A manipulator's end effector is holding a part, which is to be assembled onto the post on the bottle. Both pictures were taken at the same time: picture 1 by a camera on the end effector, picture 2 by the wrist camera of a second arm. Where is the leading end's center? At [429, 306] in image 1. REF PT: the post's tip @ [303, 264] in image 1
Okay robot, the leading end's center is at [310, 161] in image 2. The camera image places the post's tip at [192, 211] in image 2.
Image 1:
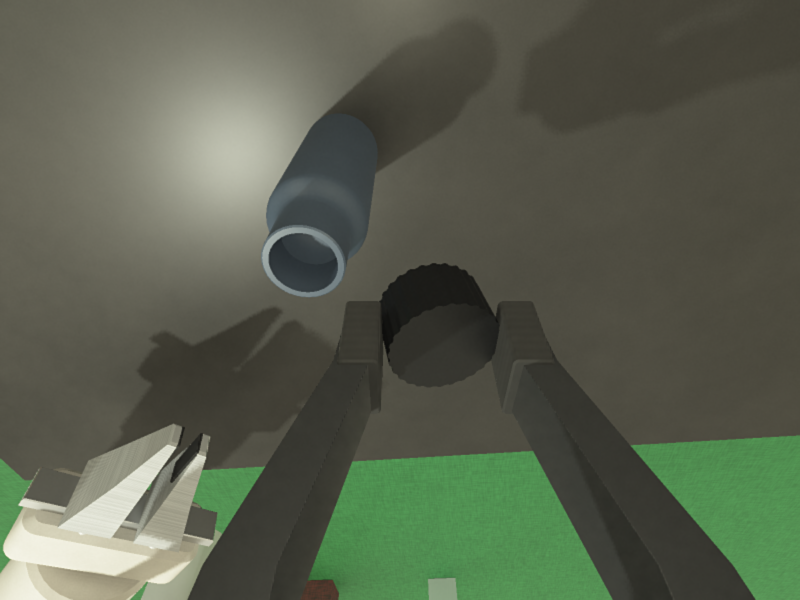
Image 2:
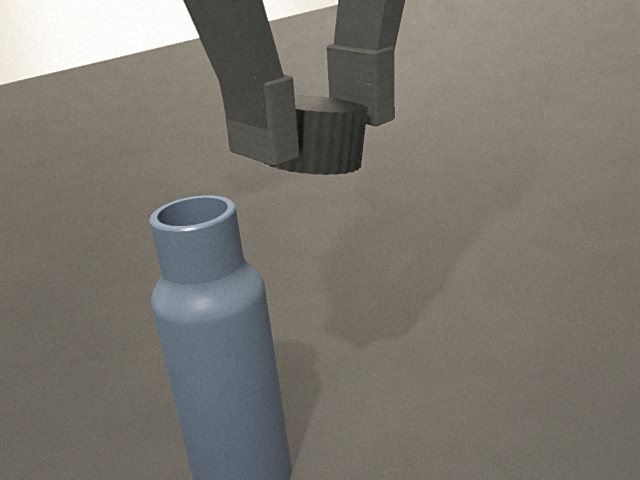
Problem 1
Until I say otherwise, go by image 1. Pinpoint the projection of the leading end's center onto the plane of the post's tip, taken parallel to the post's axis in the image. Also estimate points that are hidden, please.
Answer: [428, 295]
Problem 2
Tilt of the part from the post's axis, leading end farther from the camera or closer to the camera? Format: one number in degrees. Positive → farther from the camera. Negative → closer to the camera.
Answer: -2
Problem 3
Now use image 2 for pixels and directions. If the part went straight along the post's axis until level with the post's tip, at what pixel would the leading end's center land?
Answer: [312, 178]
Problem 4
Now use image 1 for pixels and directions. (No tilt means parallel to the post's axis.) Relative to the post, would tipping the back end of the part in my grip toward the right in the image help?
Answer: No
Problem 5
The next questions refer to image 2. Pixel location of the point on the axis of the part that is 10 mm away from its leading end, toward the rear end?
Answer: [312, 129]
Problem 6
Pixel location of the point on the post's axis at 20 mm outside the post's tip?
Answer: [179, 144]
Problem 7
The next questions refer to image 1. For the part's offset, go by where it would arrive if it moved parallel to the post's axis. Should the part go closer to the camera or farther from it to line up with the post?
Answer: Closer
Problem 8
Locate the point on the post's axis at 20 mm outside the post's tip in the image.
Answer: [289, 304]
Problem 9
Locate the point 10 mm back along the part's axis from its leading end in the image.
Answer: [437, 329]
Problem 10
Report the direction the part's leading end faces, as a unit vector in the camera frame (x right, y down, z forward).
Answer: [-0.20, -0.64, 0.75]
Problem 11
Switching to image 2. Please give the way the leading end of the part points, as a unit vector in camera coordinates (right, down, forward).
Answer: [-0.09, 0.94, 0.34]
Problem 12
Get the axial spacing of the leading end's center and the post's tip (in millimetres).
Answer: 5.7
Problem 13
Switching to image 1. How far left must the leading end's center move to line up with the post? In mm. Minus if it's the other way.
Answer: 38.3
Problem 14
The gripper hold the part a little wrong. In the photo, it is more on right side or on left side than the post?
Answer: Right side
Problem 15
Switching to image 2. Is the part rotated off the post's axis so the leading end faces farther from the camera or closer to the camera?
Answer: closer
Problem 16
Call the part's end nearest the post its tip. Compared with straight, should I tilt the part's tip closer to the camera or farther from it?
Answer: Farther from the camera.
